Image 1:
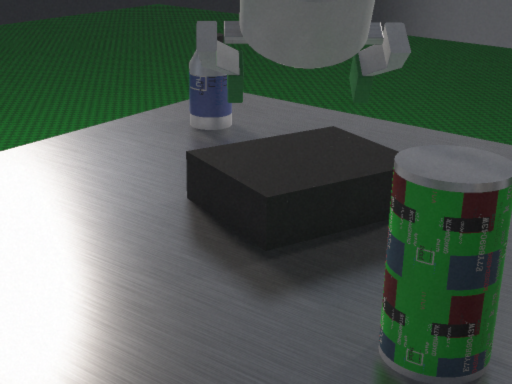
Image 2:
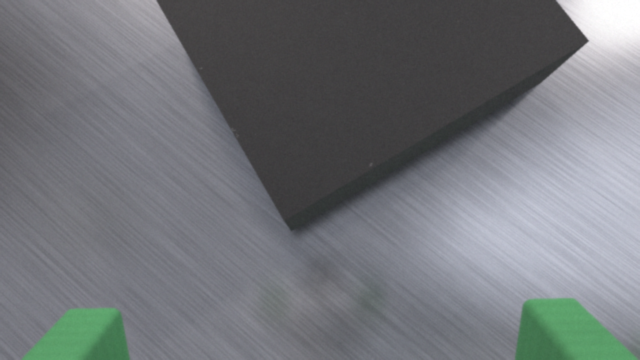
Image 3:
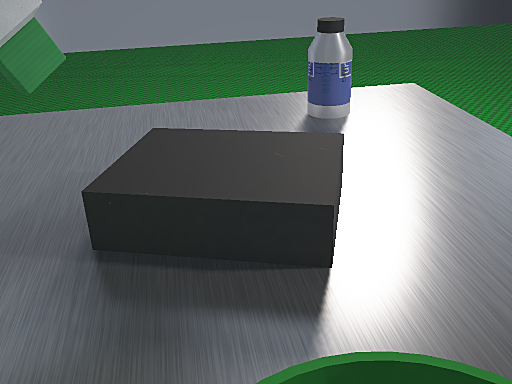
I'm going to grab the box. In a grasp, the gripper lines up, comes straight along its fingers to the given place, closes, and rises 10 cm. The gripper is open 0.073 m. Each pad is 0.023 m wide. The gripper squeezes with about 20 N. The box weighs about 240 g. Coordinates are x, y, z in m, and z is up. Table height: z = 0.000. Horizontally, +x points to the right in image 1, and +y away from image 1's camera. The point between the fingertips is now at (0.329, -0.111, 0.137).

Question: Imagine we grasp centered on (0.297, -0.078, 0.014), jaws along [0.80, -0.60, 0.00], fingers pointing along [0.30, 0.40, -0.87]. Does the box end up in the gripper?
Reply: No
